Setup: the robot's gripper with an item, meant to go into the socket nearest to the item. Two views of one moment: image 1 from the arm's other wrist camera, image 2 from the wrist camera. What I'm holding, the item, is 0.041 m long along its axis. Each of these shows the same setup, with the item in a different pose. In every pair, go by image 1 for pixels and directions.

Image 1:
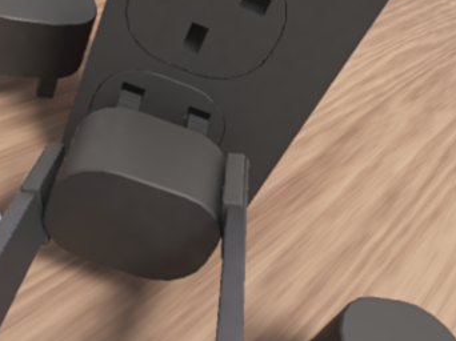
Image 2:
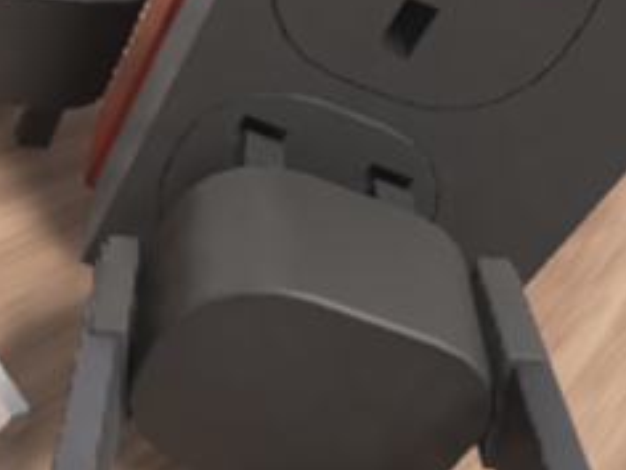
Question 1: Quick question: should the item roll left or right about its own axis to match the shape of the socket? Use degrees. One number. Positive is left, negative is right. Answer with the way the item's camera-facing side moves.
0
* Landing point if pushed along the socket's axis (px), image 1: (155, 125)
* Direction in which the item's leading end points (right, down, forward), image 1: [0.11, -0.59, 0.80]

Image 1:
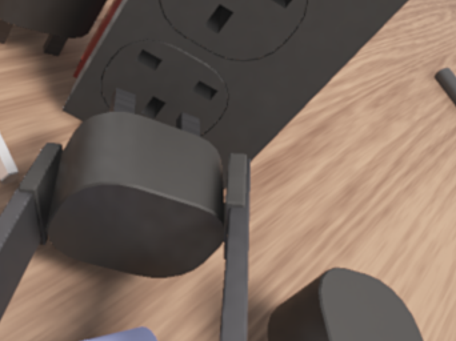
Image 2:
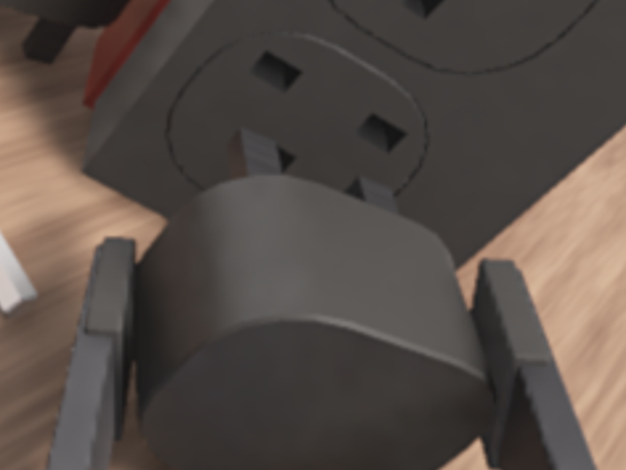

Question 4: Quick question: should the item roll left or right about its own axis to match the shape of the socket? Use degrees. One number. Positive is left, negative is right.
-2
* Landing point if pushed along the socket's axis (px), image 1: (153, 90)
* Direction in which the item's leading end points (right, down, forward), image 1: [-0.01, -0.67, 0.75]

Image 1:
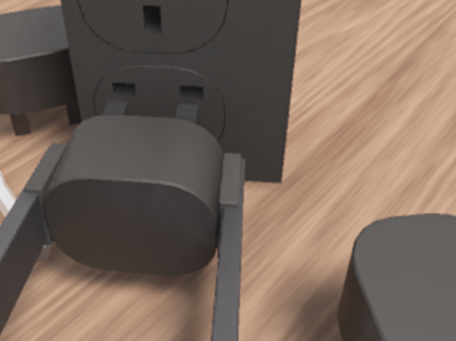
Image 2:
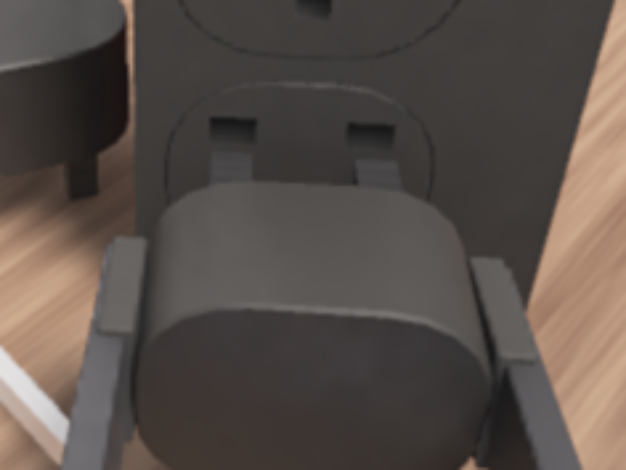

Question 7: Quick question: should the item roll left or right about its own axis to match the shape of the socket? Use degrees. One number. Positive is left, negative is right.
0
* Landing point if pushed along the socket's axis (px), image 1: (159, 114)
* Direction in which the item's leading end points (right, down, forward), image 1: [0.12, -0.59, 0.80]

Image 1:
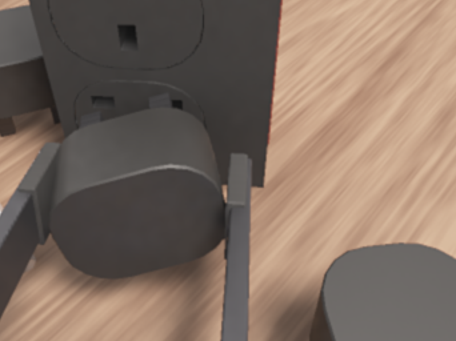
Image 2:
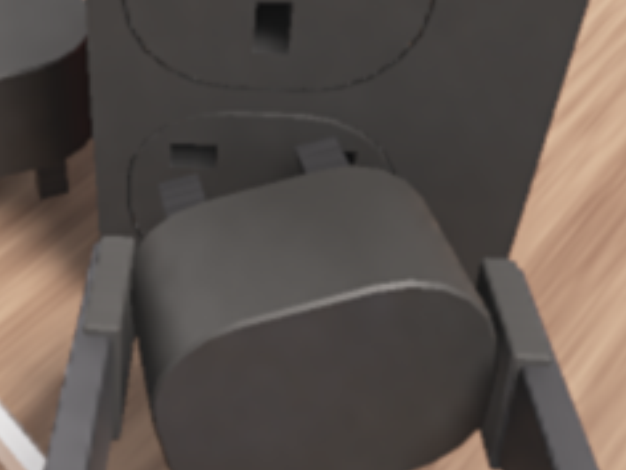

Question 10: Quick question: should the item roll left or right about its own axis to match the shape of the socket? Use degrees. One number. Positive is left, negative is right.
-12
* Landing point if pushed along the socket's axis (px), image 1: (138, 120)
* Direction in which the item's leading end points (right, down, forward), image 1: [-0.10, -0.56, 0.82]
